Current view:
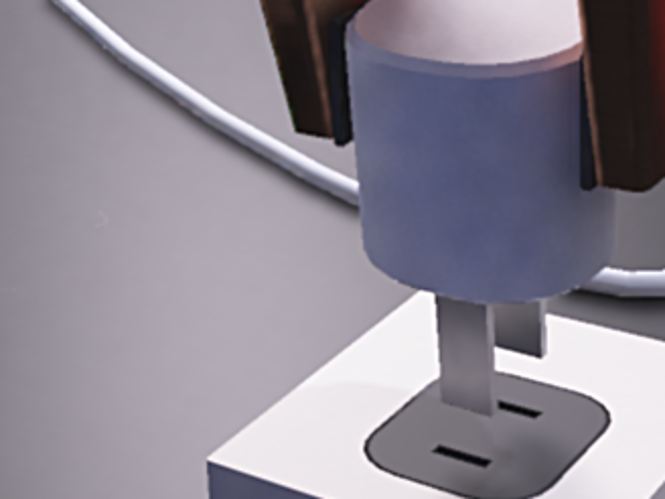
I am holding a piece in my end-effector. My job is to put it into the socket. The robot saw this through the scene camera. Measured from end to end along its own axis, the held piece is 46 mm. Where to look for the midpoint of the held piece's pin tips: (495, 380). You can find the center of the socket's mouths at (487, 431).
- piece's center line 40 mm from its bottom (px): (478, 65)
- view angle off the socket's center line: 60 degrees
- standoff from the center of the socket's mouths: 6 mm
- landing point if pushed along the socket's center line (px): (495, 424)
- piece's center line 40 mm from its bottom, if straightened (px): (495, 51)

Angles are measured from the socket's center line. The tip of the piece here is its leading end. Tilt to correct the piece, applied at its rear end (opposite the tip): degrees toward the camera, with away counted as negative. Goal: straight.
-6°

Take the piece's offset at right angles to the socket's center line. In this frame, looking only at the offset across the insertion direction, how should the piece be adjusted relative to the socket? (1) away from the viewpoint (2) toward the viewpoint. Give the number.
2

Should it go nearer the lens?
Yes

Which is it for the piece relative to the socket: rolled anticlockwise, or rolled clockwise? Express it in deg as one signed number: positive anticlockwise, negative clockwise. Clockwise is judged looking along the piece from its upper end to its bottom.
0

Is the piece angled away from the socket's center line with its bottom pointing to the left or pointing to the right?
right

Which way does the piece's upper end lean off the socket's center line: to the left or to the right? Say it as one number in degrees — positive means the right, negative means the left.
-2

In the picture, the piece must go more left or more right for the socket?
More left
